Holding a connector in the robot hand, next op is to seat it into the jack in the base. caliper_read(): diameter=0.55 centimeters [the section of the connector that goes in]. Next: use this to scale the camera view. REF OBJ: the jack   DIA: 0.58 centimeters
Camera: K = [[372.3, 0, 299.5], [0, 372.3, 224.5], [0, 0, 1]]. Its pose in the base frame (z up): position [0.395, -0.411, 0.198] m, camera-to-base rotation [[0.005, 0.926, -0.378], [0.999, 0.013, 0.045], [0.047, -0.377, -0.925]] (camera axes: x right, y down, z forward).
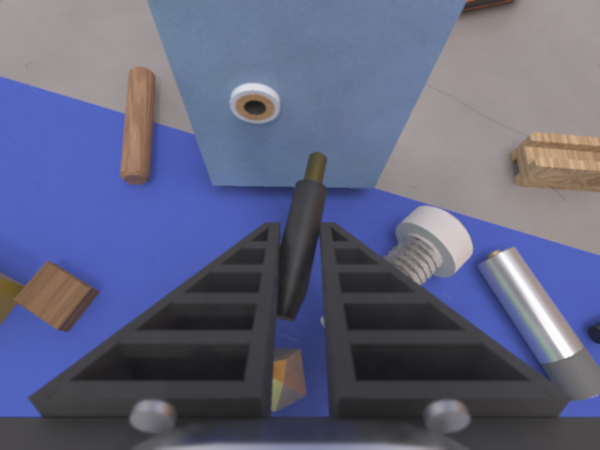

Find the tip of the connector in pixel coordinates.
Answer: [318, 155]

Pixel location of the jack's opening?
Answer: [255, 107]

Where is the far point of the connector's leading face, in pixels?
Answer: [318, 159]

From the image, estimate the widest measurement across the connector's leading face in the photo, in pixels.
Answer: 13

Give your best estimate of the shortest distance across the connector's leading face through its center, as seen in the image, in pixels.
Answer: 7

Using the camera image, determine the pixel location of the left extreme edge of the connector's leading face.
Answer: [312, 154]

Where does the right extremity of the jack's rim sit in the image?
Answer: [266, 107]

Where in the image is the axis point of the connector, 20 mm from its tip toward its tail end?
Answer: [305, 216]

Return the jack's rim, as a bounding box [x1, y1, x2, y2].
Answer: [243, 100, 266, 115]

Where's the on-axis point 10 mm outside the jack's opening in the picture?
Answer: [253, 140]

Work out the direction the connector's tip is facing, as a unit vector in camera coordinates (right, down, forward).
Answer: [0.20, -0.90, 0.39]

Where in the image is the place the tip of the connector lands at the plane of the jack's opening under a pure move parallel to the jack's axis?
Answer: [318, 144]

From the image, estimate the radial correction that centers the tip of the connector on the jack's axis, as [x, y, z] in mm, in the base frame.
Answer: [0.0, -17.6, 15.5]

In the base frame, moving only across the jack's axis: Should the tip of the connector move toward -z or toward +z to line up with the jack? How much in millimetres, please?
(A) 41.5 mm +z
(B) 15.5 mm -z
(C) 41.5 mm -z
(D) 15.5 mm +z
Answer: D

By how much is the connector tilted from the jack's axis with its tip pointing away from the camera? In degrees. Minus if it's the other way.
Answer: 1

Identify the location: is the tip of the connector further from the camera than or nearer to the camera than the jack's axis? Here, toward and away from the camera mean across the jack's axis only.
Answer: further

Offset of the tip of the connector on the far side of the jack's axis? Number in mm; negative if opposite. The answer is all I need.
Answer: 15.8

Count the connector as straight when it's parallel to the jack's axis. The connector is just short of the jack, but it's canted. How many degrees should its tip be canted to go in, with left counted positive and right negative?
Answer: +12°

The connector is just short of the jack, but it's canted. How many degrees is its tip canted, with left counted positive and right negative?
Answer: -12°

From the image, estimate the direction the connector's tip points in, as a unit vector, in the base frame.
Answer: [-0.98, 0.21, -0.01]

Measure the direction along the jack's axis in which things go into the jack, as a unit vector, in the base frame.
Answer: [-1.00, 0.00, 0.00]
